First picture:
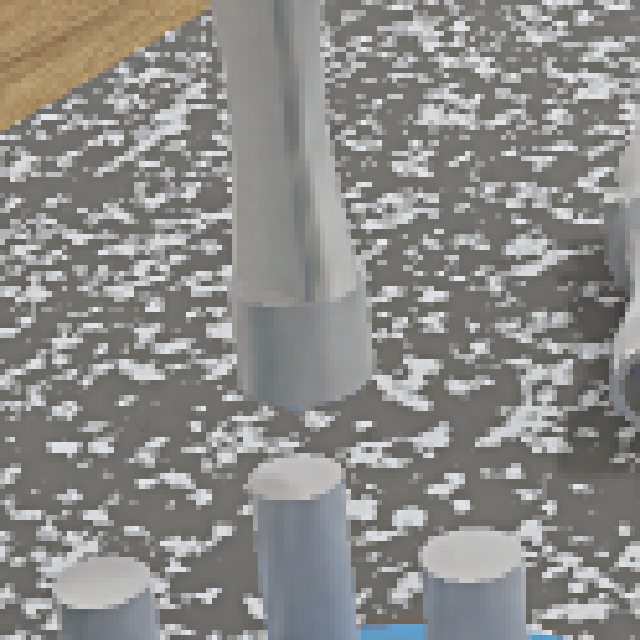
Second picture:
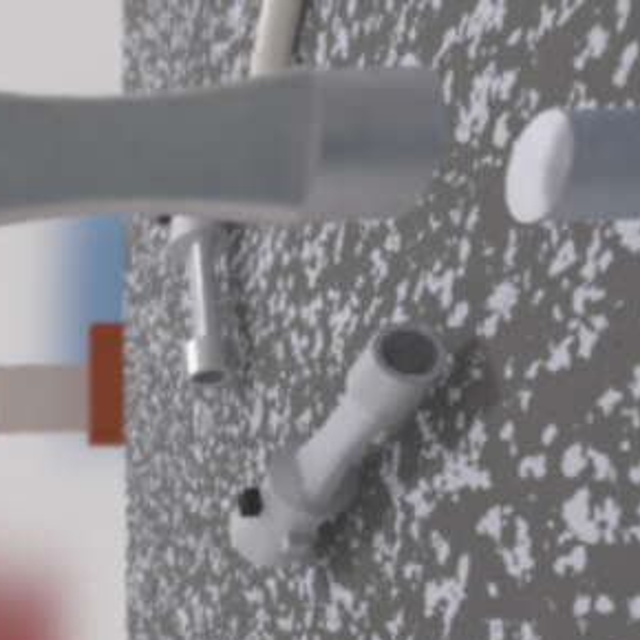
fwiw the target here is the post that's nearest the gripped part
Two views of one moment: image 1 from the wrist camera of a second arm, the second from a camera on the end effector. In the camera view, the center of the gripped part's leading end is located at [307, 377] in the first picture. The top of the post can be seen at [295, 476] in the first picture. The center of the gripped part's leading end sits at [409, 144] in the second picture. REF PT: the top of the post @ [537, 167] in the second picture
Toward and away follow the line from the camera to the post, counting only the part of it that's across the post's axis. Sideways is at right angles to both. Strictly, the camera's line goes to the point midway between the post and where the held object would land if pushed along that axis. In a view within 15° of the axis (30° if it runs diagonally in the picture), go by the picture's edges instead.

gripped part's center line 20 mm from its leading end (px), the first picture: [287, 206]
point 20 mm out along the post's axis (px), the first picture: [278, 316]
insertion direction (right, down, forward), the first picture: [0.14, 0.84, 0.52]
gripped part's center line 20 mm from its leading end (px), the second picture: [217, 152]
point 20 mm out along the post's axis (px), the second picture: [342, 172]
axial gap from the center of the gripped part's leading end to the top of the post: 13.0 mm
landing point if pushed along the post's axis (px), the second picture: [536, 141]
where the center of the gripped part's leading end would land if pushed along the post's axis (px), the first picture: [317, 480]
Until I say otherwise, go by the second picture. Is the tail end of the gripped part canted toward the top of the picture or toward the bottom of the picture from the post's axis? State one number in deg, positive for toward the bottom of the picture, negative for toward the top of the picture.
1
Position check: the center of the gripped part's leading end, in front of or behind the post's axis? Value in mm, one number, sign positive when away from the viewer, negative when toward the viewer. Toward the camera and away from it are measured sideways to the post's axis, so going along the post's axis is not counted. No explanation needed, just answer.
1.3
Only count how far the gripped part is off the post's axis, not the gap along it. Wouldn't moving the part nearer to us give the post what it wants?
Yes
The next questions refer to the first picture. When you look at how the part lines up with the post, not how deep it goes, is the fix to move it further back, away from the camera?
Yes
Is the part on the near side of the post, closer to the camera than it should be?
Yes
